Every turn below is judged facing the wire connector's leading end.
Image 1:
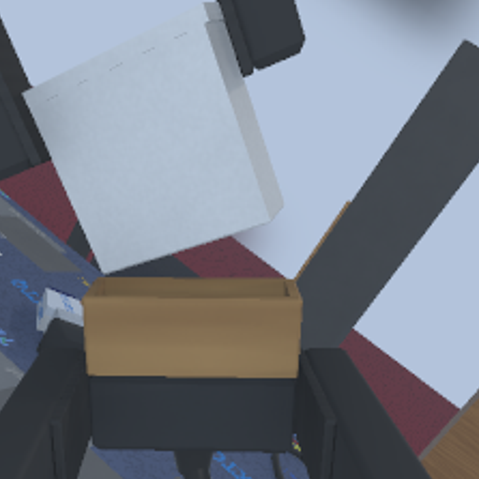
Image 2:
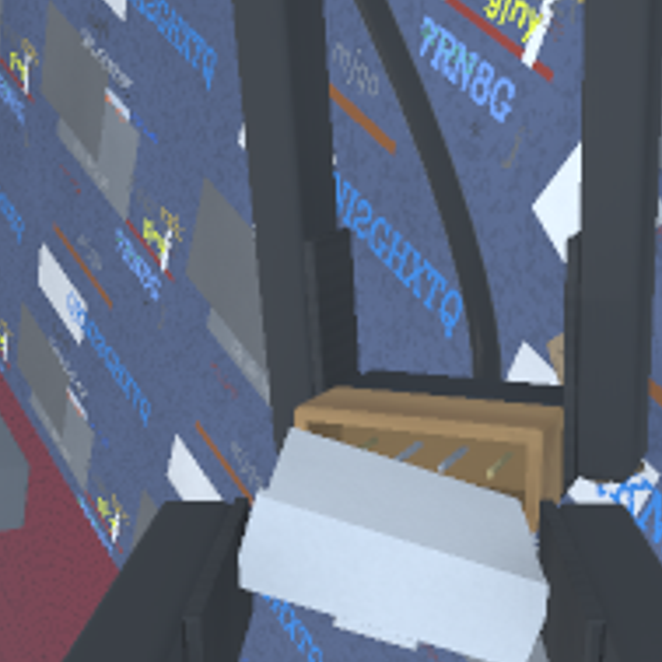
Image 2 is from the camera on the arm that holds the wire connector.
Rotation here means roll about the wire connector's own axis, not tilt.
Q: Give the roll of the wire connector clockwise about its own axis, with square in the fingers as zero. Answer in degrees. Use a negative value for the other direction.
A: -17.9
